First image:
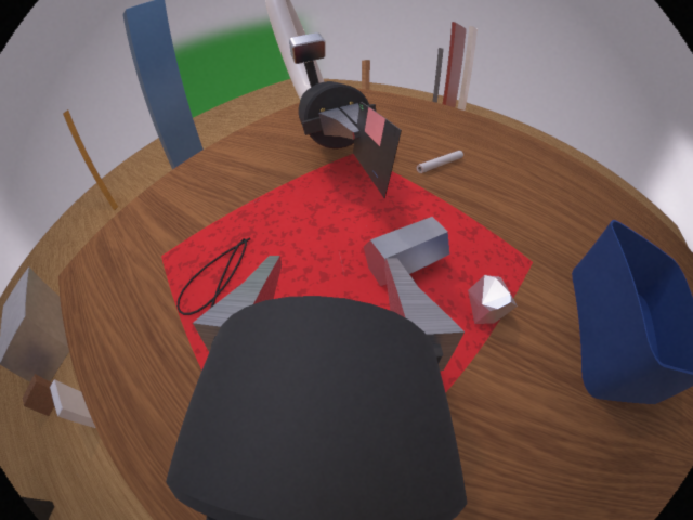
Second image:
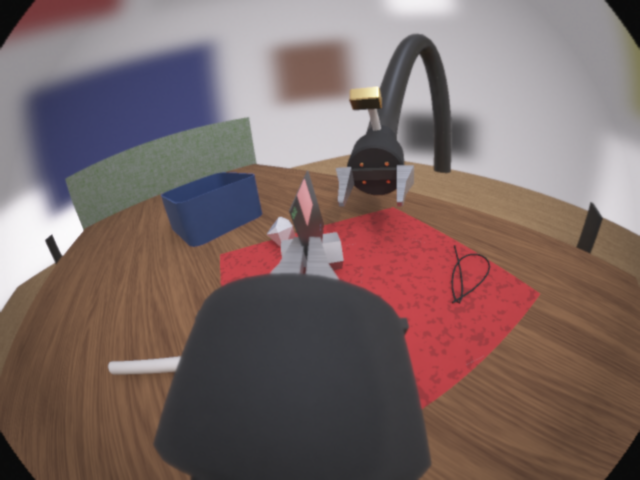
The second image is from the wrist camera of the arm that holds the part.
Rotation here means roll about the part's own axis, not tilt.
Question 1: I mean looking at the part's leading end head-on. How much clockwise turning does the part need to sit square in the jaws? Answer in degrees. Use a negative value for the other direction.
-17
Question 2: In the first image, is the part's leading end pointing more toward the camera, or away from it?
Toward
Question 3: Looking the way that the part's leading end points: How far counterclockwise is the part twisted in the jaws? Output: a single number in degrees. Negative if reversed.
17
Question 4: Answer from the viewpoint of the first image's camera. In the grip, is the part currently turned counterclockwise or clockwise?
Clockwise
